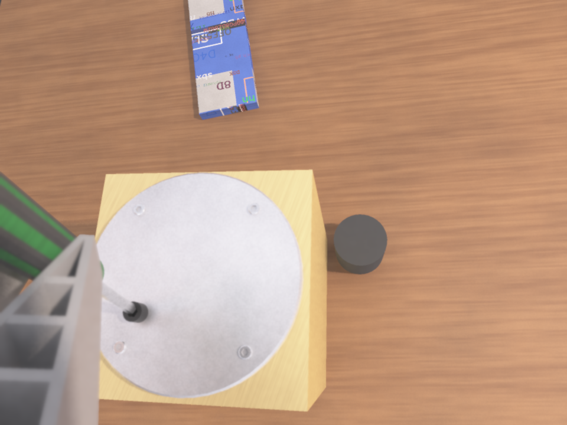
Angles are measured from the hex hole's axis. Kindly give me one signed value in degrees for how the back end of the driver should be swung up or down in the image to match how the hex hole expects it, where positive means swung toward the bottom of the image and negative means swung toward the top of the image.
+7°

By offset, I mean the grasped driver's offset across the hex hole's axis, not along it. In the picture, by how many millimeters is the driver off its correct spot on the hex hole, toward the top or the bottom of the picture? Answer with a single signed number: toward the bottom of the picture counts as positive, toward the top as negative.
-1 mm

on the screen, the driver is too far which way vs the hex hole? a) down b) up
b

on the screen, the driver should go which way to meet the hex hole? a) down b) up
a

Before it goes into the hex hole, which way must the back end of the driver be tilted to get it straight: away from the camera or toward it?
The back end must be tilted 8° away from the camera.

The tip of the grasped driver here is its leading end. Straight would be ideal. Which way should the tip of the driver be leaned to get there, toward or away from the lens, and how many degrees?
Toward the lens, 8°
